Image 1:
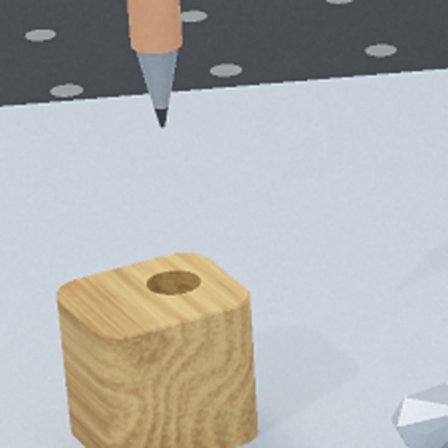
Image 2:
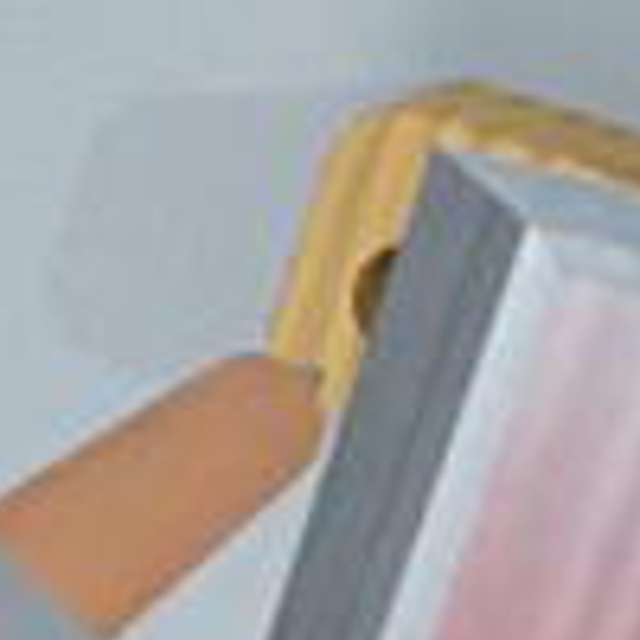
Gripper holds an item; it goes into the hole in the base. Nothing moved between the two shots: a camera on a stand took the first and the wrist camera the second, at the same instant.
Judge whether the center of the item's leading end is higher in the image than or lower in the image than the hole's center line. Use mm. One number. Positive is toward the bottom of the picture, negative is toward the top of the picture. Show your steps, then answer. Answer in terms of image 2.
Leading end at [316, 375], hole at [413, 303]
Gap along the axis ≈ 43.3 mm
Pushed straight in, it lands at [411, 302]
Its miss has a component of 0.5 px toward the top of the picture
Scale that way ≈ 8.51 px/mm
Offset = 0.5 / 8.51 = 0.1 mm
Final answer: -0.1
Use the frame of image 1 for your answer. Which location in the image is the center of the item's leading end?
[162, 126]
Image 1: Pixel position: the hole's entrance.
[173, 282]
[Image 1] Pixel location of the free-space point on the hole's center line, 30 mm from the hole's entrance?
[165, 176]
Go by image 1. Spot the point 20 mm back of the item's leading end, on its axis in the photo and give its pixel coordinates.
[157, 50]
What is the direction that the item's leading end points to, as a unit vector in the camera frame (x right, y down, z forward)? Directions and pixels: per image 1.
[0.02, 0.83, 0.55]
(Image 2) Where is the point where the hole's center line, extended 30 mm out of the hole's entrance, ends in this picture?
[351, 351]
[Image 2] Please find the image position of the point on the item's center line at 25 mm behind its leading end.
[244, 429]
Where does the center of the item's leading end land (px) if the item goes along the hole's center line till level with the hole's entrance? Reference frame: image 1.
[174, 282]
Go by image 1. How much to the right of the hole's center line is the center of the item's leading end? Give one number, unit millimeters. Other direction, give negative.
0.2
